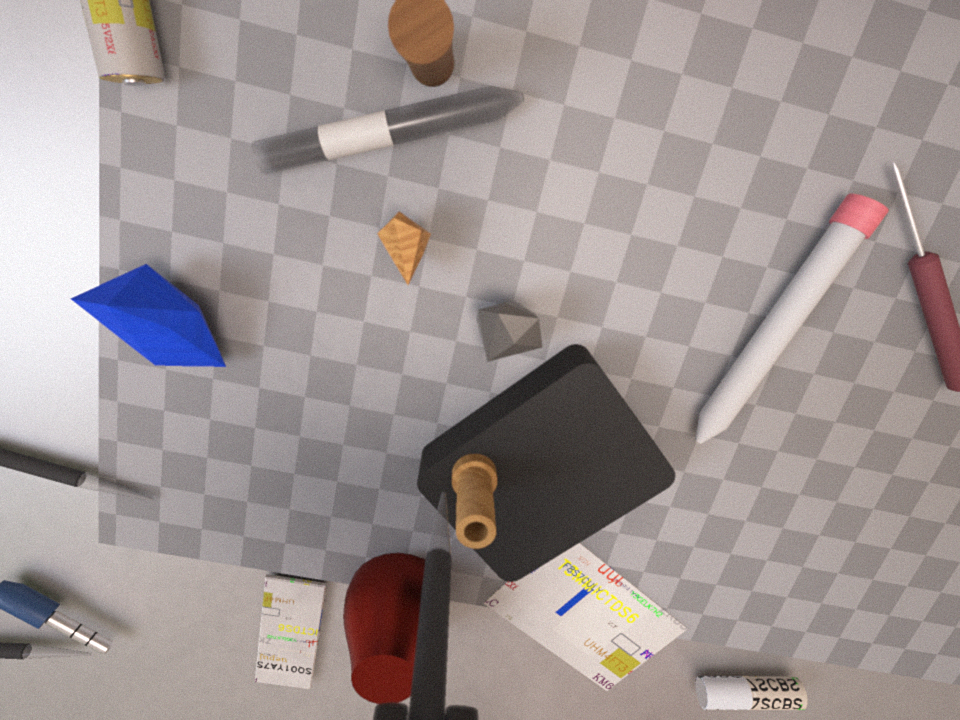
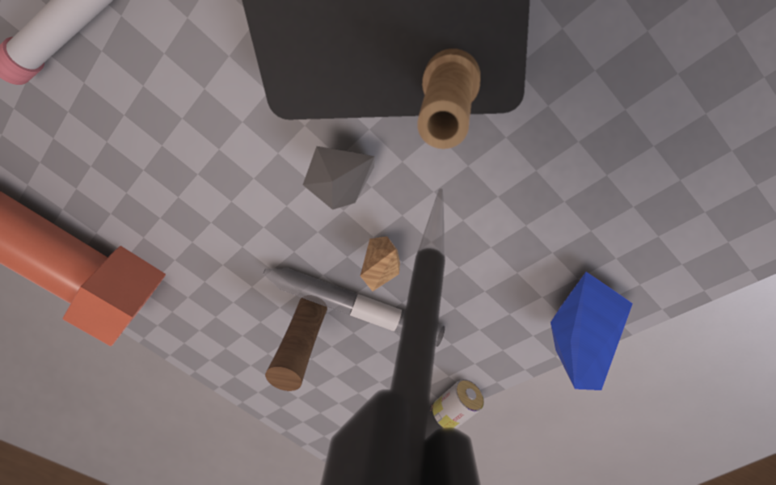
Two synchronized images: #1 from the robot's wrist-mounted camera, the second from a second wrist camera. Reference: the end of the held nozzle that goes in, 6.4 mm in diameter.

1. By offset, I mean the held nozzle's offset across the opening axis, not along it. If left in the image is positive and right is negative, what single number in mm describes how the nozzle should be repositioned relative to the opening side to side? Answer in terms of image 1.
-10 mm
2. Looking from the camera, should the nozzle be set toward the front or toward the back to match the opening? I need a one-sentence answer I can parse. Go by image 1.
It should be set toward the back.
